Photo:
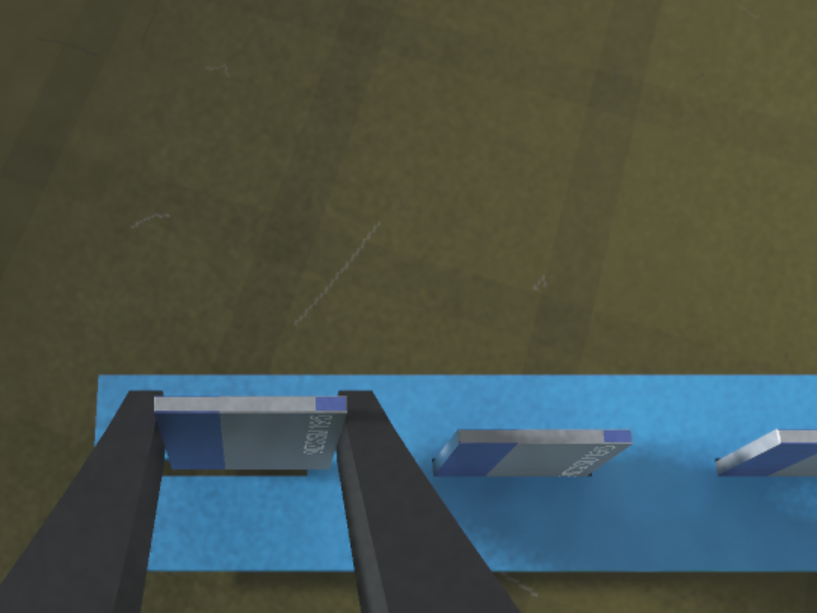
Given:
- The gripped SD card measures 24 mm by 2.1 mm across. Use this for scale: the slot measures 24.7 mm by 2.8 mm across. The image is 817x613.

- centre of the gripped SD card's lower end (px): [250, 462]
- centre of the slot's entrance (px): [228, 467]
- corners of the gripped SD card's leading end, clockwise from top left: [172, 455], [328, 455], [329, 469], [172, 469]
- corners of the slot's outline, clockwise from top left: [149, 458], [307, 458], [307, 476], [148, 476]
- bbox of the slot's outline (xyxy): [148, 458, 307, 476]
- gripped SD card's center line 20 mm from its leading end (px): [250, 428]
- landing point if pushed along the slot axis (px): [250, 466]

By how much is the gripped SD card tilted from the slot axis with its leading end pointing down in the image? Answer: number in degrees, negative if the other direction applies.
0

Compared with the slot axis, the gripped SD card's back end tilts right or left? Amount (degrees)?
0°

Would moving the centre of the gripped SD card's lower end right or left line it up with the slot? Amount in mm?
3.5 mm left

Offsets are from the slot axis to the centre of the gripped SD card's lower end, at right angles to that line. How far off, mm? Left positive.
-3.5 mm

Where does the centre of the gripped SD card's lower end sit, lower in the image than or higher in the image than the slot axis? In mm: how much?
0.1 mm higher
